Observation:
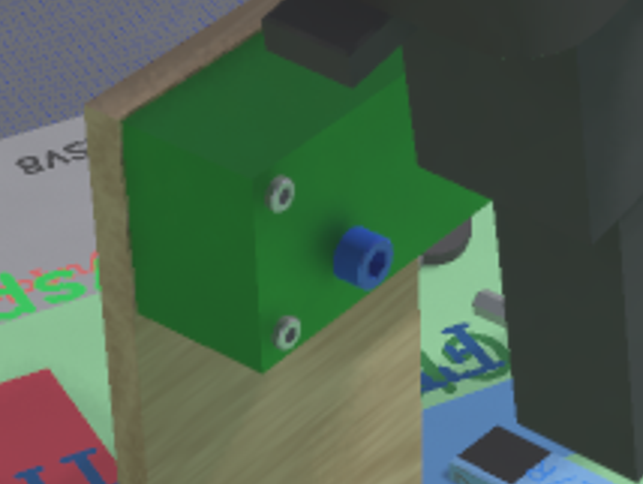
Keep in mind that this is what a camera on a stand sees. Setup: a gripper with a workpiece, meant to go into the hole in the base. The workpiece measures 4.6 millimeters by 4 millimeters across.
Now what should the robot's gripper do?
Roll the workpiece 10.2° clockwise, as seen from its back end. Move the workpiece 1.4 mm down in the image and 1.7 mm toward the camera. Then slide it straight in.
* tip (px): (479, 300)
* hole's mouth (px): (377, 264)
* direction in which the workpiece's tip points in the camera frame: [-0.78, -0.34, 0.53]
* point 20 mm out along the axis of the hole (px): (474, 308)
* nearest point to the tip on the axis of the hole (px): (470, 306)
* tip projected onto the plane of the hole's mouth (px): (385, 258)
